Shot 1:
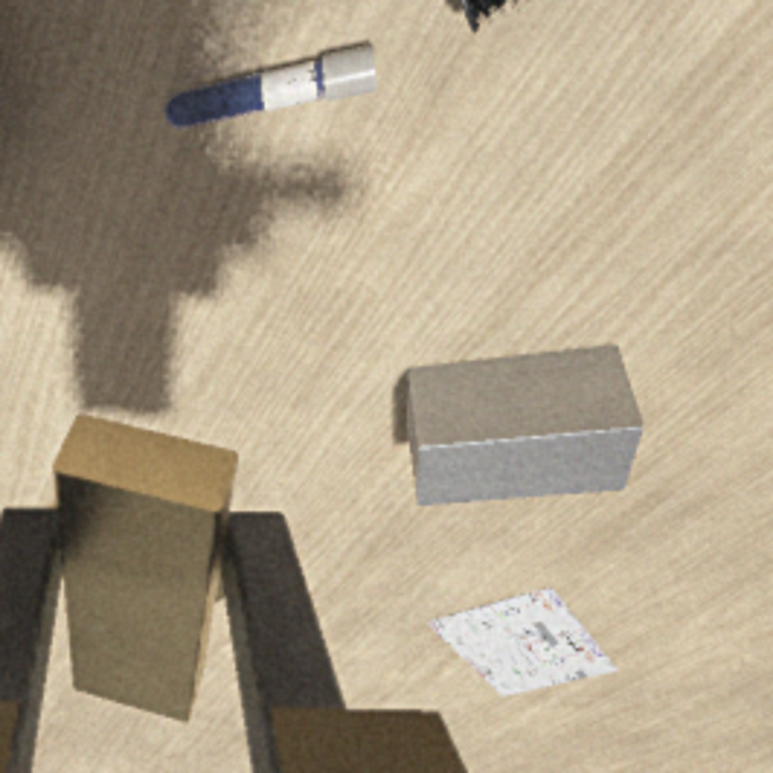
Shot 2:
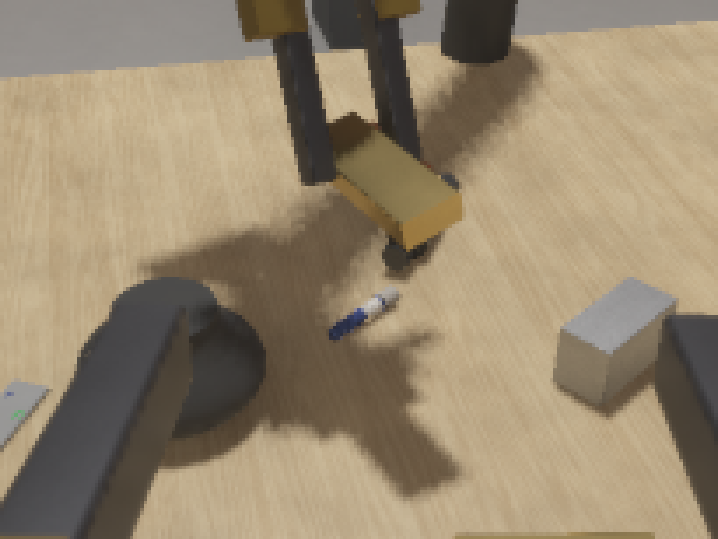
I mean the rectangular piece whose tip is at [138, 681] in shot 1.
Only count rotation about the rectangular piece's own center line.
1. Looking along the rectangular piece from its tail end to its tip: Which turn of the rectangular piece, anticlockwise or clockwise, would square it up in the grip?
anticlockwise
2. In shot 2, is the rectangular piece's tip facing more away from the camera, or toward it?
toward
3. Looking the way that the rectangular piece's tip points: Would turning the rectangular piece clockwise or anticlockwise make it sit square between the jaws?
anticlockwise
